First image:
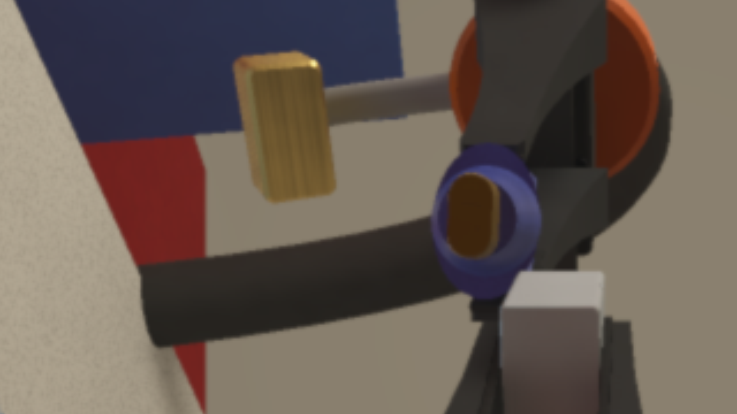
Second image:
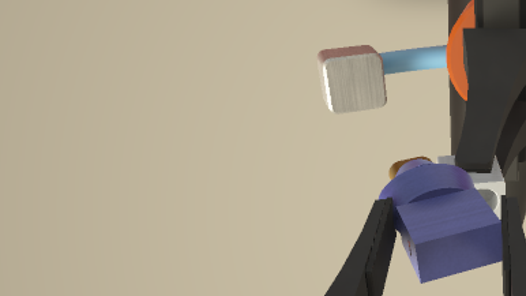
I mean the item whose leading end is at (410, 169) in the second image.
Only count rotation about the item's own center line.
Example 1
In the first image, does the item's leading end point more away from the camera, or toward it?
toward
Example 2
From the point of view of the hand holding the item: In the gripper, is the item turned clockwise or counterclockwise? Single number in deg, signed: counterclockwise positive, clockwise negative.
3.1
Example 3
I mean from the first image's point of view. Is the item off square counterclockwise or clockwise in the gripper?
clockwise
